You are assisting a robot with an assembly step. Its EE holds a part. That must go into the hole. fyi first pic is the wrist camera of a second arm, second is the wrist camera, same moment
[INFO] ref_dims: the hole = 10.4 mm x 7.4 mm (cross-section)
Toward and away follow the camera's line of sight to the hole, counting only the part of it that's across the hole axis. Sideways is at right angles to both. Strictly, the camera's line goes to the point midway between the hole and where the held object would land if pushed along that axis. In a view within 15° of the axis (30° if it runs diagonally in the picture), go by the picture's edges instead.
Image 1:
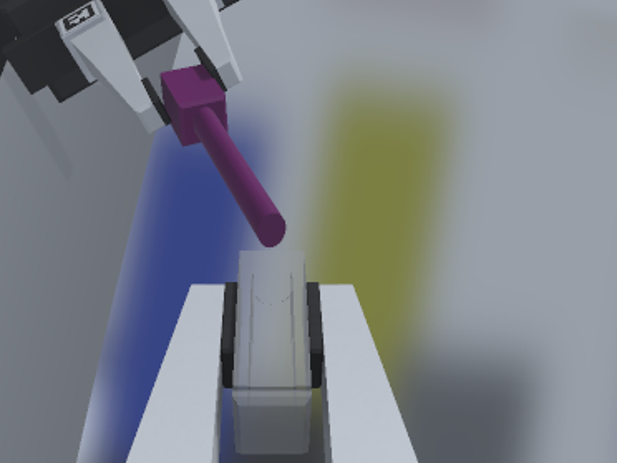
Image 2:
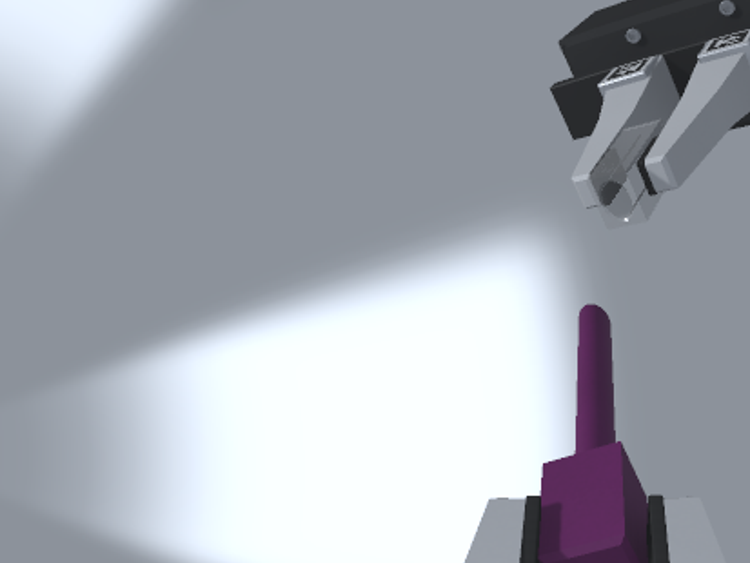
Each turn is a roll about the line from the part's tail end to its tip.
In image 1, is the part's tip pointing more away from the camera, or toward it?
toward

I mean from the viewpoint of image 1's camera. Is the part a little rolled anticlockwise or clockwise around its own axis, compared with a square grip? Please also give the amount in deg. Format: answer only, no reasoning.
clockwise, 20.5°
